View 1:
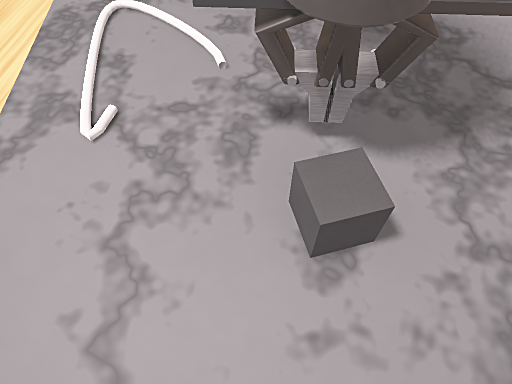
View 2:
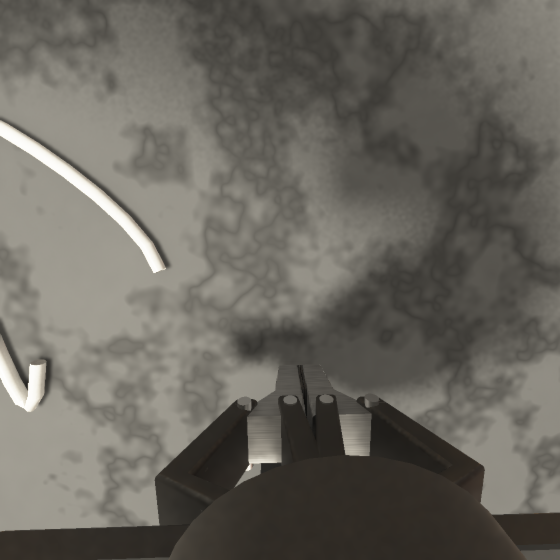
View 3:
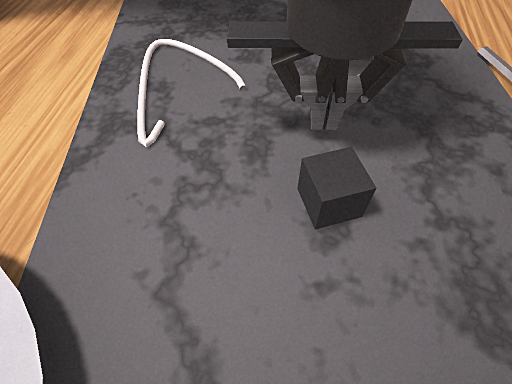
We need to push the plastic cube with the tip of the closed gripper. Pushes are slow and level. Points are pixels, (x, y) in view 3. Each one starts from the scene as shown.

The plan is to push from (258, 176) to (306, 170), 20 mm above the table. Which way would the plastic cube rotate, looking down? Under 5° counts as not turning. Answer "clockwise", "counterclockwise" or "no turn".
clockwise

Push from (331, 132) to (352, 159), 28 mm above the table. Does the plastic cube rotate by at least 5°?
Yes

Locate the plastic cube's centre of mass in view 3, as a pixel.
(333, 188)
